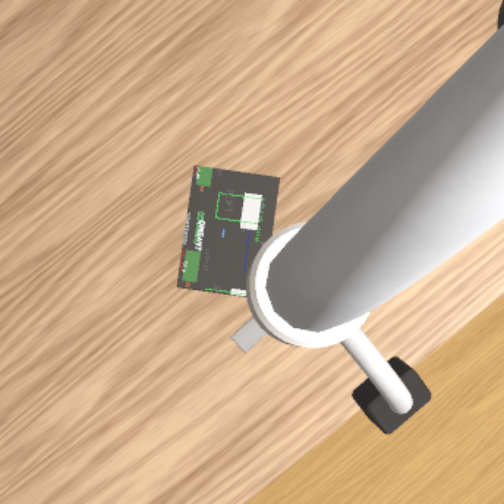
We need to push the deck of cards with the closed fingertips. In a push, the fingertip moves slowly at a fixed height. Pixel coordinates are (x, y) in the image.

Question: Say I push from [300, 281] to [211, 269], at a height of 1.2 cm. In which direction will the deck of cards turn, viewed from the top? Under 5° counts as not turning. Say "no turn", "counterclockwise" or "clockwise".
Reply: clockwise

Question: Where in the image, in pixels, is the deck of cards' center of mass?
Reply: [228, 232]
